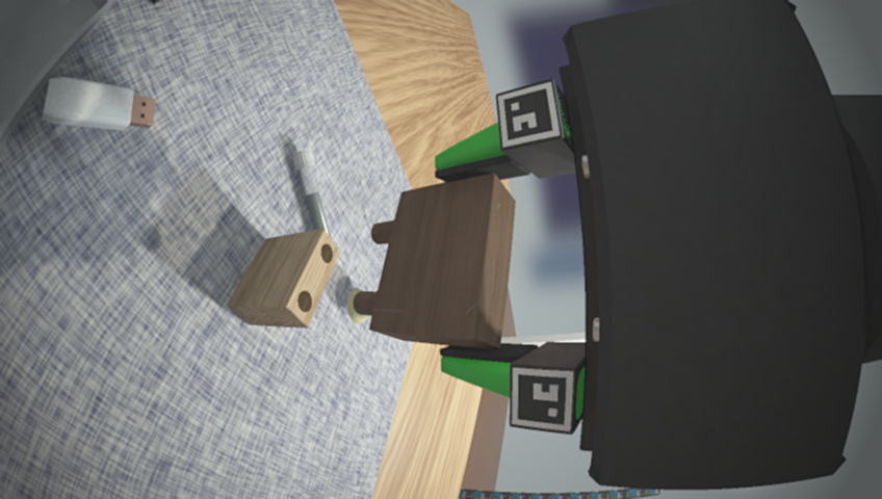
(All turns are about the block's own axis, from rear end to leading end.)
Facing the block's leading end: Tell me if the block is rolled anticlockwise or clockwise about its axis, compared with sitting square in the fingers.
Anticlockwise
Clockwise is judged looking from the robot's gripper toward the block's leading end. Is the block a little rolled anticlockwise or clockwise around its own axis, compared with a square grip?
Clockwise
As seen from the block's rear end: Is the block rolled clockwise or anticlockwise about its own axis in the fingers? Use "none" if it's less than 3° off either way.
Clockwise
